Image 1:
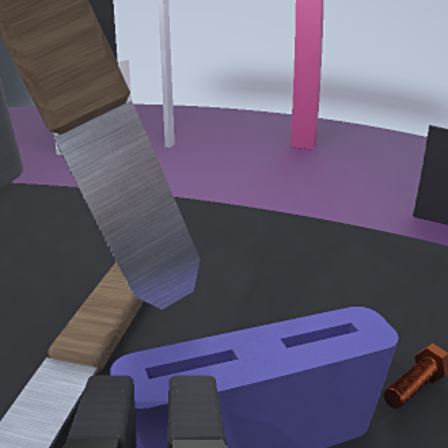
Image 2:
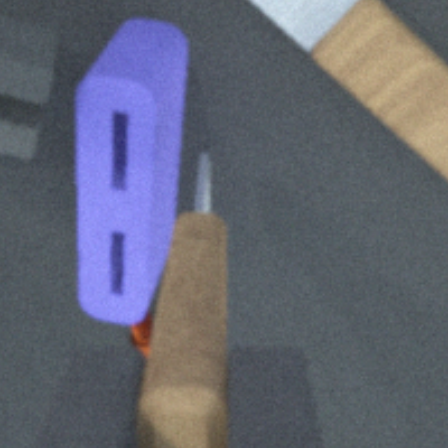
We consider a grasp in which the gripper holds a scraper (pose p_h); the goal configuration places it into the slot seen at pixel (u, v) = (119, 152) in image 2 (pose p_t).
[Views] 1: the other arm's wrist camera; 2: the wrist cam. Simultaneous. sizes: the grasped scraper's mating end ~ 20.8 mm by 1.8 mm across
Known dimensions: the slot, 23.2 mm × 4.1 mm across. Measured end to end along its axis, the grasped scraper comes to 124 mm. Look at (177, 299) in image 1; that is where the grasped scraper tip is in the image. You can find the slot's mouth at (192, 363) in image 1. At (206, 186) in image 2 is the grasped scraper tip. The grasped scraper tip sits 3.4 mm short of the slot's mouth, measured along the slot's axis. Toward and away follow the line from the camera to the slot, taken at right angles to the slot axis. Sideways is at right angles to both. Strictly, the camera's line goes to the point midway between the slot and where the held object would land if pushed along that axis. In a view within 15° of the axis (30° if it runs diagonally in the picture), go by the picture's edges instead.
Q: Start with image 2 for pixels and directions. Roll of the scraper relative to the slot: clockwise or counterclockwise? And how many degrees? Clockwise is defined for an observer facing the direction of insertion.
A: 8 deg counterclockwise

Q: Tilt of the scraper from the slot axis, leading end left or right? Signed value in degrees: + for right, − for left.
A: -2

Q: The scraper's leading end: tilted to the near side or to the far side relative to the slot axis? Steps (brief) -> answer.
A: Leading end at (206, 186)
50 mm back along its center line: (200, 253)
If it were straight, that would be at (159, 315)
The difference has a component of 63.4 px to the near side
At about 3.78 px/mm, that's 63.4 / 3.78 = 16.8 mm
Its back end leans asin(16.8 / 50) = 20° that way, so its leading end points to the far side
So: far side

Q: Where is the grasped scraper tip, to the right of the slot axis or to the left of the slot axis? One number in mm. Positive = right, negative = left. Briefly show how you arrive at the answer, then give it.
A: Leading end at (206, 186), slot at (119, 152)
Gap along the axis ≈ 3.4 mm
Pushed straight in, it lands at (208, 179)
Its miss has a component of 92.4 px right
Scale that way ≈ 3.94 px/mm
Offset = 92.4 / 3.94 = 23.5 mm
So: 23.5
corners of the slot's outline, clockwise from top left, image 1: (144, 368), (232, 349), (238, 359), (148, 379)
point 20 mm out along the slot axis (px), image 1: (190, 296)
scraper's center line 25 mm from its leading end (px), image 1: (142, 223)
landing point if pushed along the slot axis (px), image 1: (177, 309)

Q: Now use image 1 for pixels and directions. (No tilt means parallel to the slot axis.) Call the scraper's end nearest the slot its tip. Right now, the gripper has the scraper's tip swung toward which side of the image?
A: Right

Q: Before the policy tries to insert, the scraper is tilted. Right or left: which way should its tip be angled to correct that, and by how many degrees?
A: Left, 20 degrees
